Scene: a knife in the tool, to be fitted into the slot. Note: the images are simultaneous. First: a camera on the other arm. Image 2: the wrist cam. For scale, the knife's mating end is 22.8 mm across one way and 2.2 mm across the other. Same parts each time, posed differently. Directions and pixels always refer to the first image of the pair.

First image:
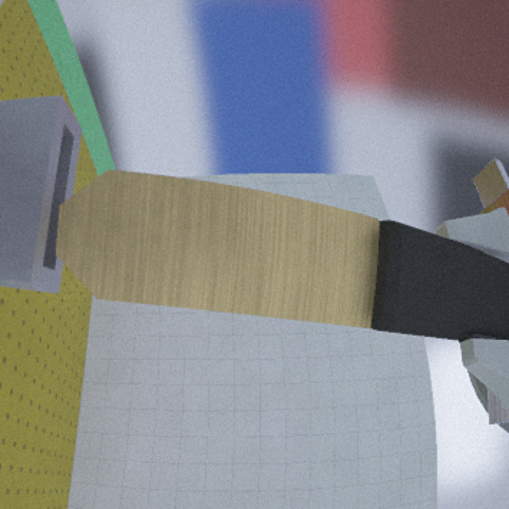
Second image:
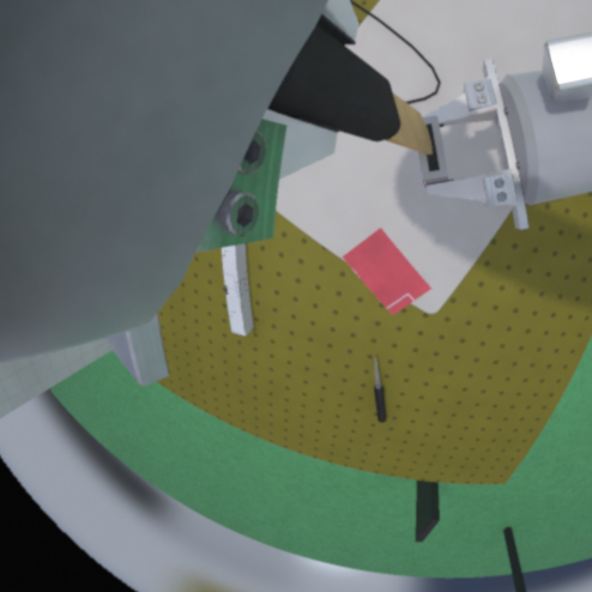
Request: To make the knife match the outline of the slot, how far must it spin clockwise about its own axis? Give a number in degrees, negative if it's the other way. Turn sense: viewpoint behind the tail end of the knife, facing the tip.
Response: +6
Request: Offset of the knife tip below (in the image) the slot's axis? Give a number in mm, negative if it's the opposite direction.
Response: +6.2
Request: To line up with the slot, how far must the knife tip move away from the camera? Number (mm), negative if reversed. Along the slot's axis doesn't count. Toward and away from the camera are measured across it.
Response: +1.6
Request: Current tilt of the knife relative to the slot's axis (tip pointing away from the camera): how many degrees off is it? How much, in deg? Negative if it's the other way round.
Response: -14
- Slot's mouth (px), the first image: x=59, y=195
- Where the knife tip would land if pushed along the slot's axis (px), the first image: x=54, y=229

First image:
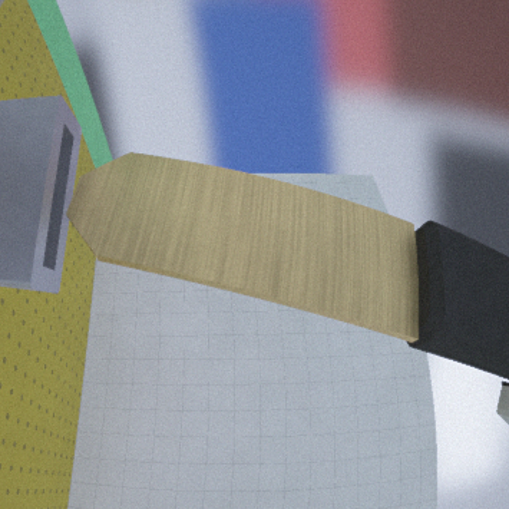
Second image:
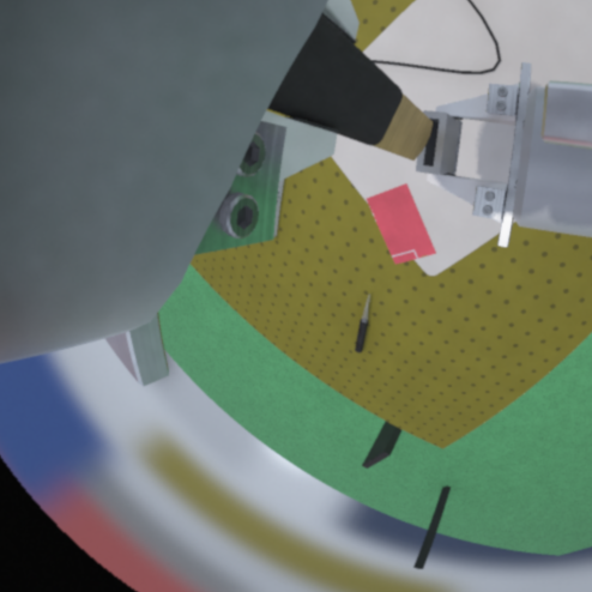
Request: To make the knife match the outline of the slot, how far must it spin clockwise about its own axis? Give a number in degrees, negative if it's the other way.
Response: -18
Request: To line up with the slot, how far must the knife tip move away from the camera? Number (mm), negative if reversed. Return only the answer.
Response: -2.9
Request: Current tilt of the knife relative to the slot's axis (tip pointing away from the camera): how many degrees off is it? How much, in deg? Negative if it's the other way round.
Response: +2
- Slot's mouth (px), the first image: x=59, y=195
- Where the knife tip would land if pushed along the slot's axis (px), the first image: x=64, y=195

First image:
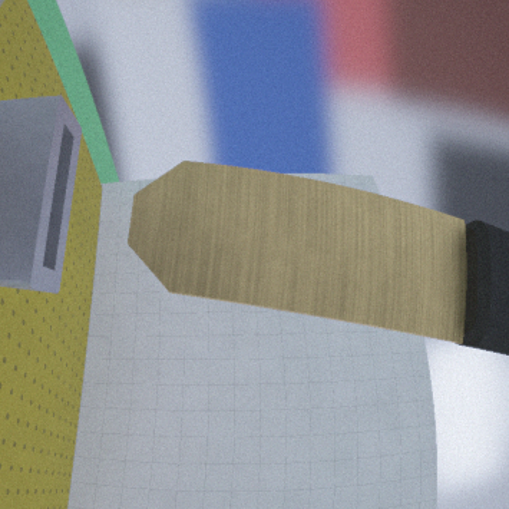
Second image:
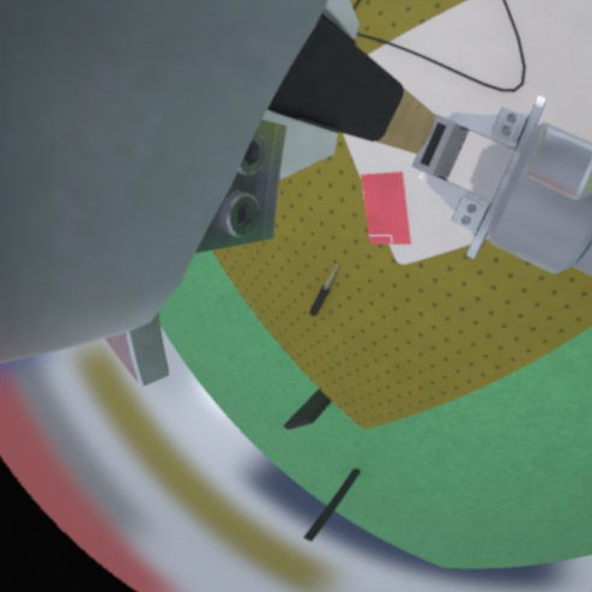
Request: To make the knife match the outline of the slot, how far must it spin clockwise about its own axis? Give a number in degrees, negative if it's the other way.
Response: -2
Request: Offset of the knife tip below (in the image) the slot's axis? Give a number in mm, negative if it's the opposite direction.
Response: +3.4
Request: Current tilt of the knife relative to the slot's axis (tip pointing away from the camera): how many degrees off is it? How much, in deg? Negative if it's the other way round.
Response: 0
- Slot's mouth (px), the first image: x=59, y=195
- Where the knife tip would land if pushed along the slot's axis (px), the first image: x=58, y=214

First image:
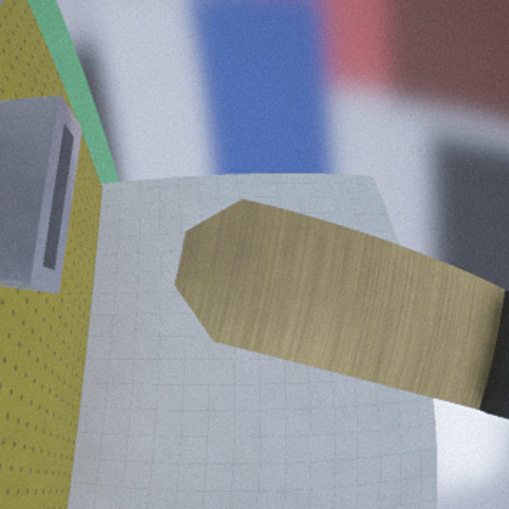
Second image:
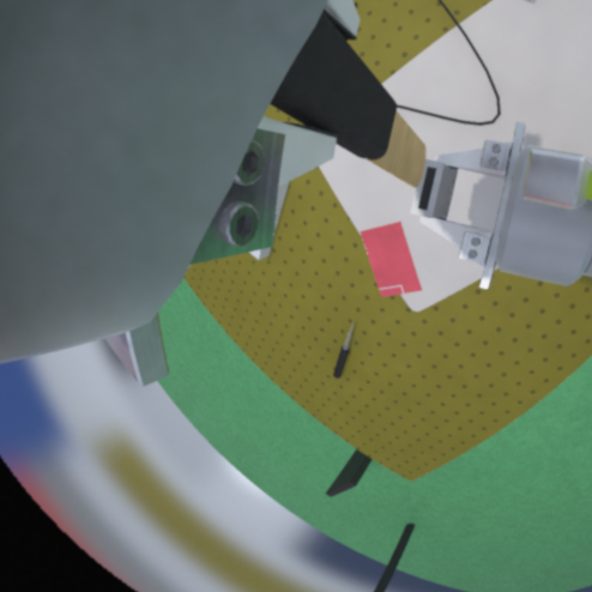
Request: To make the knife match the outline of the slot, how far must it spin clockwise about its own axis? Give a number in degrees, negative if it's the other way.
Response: +4
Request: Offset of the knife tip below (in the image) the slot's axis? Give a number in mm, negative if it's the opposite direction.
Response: +8.8
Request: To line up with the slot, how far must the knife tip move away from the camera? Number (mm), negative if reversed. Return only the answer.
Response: +3.5
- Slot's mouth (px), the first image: x=59, y=195
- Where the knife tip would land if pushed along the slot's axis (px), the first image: x=49, y=245
